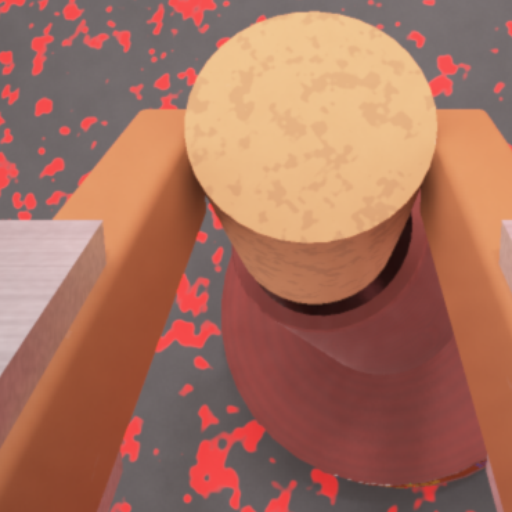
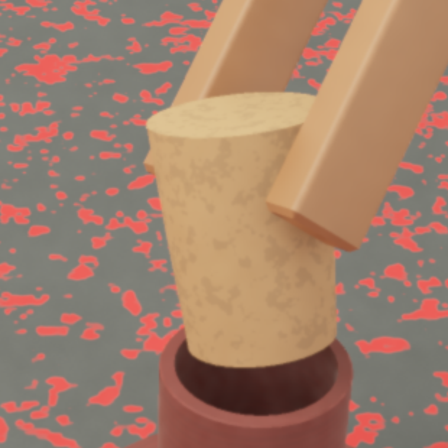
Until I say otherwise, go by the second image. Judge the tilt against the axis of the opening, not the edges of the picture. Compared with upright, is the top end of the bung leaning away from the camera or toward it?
away
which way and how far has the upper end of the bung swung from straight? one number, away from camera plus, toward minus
+14°
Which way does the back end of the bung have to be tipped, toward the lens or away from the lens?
Toward the lens
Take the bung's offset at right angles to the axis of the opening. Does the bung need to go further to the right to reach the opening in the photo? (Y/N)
N
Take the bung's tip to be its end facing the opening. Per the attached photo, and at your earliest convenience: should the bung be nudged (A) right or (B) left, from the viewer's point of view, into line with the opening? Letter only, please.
B
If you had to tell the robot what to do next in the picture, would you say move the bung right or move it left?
I'd say move it left.
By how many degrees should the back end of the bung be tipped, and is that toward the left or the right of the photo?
9°, toward the right.
